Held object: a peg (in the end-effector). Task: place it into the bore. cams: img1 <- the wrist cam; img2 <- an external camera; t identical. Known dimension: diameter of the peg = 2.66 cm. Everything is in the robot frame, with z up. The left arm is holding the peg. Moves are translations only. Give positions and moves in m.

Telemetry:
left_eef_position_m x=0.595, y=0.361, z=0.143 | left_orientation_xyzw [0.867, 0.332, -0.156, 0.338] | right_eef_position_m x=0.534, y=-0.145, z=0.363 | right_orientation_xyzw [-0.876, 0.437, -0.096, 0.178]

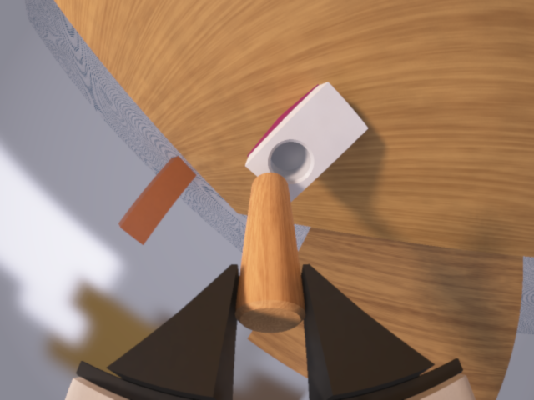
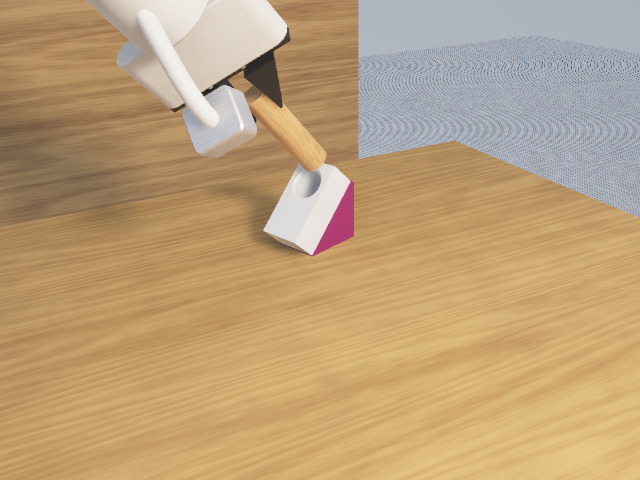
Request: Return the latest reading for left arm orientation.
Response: [0.867, 0.332, -0.156, 0.338]
